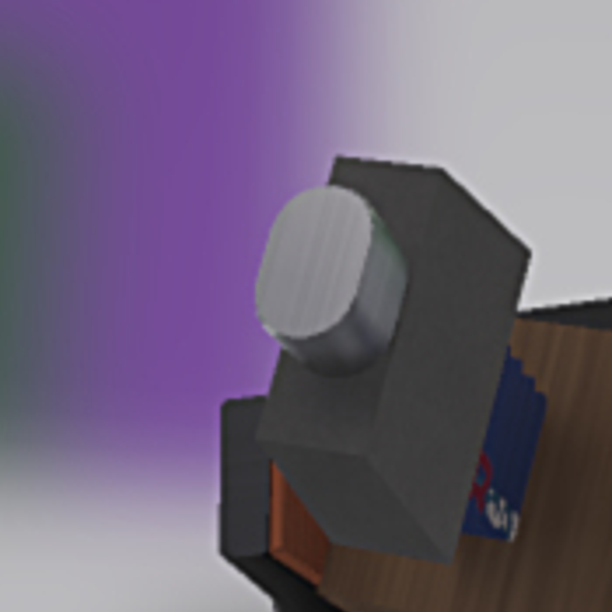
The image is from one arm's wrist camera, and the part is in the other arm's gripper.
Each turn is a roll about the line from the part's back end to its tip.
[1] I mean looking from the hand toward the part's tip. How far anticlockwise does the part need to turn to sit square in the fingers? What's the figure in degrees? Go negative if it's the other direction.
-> -16
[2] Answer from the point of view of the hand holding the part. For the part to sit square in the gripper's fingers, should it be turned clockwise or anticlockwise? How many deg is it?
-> Clockwise, 16 degrees
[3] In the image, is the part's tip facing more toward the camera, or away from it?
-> Toward
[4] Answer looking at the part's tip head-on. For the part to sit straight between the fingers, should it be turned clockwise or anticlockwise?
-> Anticlockwise
